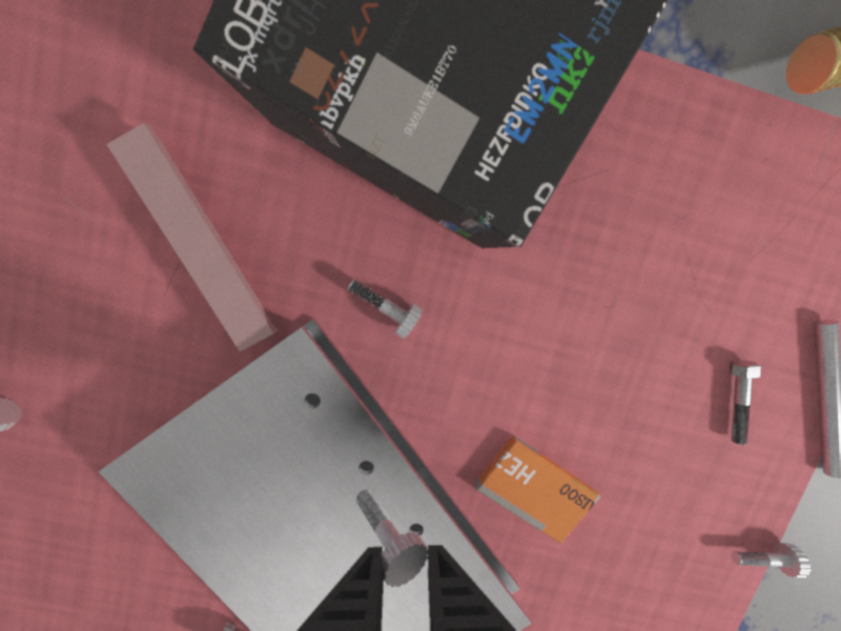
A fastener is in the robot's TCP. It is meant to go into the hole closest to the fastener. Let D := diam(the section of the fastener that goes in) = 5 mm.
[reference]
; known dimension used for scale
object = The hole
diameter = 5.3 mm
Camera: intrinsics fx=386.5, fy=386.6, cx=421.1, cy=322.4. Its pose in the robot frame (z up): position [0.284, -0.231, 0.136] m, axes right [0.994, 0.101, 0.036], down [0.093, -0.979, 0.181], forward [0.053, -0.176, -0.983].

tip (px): (363,495)
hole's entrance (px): (366,467)
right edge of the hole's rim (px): (374,469)
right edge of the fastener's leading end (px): (370,493)
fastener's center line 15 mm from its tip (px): (387,534)
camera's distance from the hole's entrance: 13.9 cm
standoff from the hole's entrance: 18.4 mm
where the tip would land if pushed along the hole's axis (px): (369,461)
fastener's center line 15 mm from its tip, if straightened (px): (356,533)

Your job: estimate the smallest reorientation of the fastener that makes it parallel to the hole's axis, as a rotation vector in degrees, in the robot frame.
[-7, -32, 0]

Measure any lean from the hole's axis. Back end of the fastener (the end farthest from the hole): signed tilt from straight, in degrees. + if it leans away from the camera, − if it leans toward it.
4°

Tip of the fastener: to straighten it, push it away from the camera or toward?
Away

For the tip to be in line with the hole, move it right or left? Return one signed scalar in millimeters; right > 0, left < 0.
-0.7

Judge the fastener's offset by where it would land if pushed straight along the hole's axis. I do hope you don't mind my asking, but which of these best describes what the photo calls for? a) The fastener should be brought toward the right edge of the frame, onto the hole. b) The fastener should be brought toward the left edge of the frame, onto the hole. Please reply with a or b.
b

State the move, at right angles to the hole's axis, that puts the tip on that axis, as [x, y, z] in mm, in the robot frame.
[-0.9, -2.4, 0.0]

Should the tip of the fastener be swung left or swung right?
It should be swung right.

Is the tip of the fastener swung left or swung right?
It's swung left.

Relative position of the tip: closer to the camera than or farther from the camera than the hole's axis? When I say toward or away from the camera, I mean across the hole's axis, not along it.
closer
